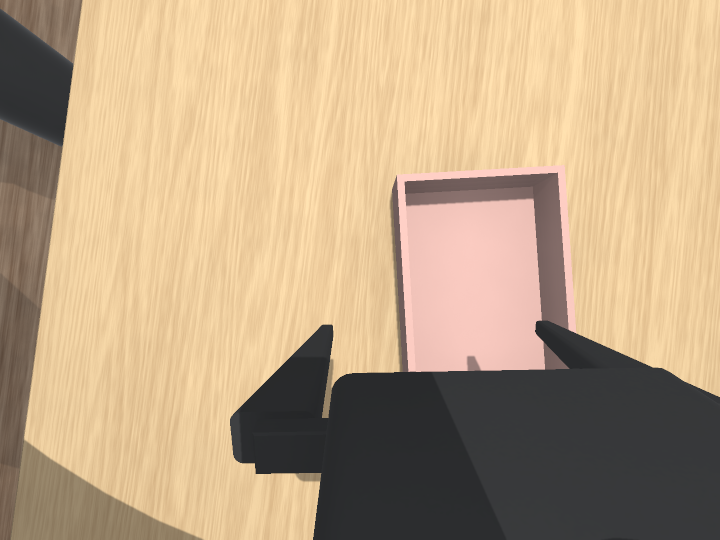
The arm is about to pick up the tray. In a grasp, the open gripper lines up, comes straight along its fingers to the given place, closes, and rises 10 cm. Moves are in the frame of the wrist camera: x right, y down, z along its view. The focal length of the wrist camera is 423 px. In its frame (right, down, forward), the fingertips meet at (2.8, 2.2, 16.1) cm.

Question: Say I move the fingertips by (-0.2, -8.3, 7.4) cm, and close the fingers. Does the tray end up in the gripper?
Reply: No.

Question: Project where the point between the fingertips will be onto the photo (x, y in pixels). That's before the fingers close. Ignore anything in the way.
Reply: (407, 160)

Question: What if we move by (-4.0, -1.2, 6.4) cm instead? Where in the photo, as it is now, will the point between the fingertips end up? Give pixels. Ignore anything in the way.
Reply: (338, 288)

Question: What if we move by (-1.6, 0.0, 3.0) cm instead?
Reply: (388, 319)

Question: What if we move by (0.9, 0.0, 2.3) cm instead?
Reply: (445, 321)

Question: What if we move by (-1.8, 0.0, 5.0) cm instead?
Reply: (381, 314)

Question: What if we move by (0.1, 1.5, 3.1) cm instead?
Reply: (424, 352)

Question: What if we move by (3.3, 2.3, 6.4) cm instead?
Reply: (474, 355)

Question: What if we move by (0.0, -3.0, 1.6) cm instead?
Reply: (427, 253)

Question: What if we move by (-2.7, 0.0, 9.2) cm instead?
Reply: (362, 307)
